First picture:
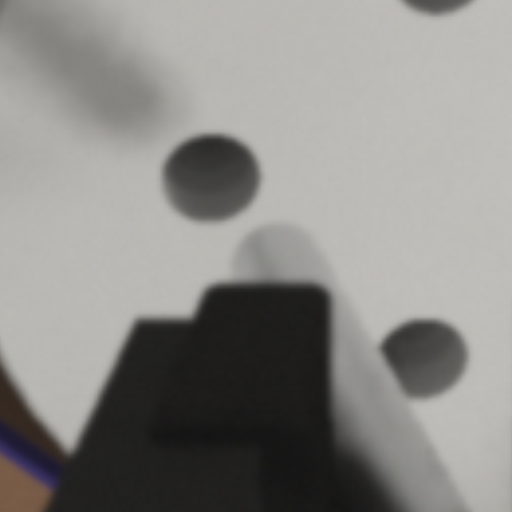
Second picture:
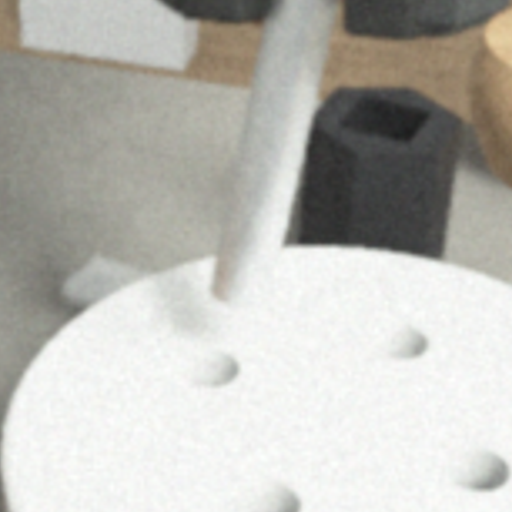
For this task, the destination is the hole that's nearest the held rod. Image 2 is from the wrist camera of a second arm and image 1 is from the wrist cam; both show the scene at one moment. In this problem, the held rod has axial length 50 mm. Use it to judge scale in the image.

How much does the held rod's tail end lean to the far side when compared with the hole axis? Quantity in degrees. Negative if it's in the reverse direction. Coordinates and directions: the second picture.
4

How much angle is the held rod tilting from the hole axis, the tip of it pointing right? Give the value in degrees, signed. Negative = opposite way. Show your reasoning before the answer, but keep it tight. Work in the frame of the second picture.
Tip at (238, 293)
30 mm back along its center line: (298, 27)
If it were straight, that would be at (250, 29)
The difference has a component of 48.5 px right
At about 10.61 px/mm, that's 48.5 / 10.61 = 4.6 mm
Its tail end leans asin(4.6 / 30) = 9° that way, so its tip points left
Final answer: -9

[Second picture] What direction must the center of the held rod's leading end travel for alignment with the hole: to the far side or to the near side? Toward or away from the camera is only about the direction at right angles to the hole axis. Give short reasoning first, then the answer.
The second picture: tip at (238, 293), hole at (208, 368)
The first picture: tip at (277, 266), hole at (210, 178)
Let g be the gap along the axis, d the offset away from the second picture's camera, and s the offset to the right in the second picture
s ≈ 3.1 mm
In the second picture it looks 8.1 mm out along the axis: 0.79 g + 0.61 d - 0.01 s = 8.1
In the first picture it looks 6.5 mm out along the axis: 0.46 g - 0.82 d - 0.35 s = 6.5
Solving: g = 12.2 mm, d = -2.4 mm
Final answer: Far side
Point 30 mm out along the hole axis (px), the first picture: (236, 407)
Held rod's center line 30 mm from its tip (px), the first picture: (379, 471)
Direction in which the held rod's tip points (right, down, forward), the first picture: [-0.25, -0.25, 0.93]
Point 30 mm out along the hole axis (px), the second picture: (215, 130)
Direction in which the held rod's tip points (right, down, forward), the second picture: [-0.21, 0.82, 0.53]
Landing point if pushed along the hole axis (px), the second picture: (234, 382)
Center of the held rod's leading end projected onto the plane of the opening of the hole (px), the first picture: (263, 185)
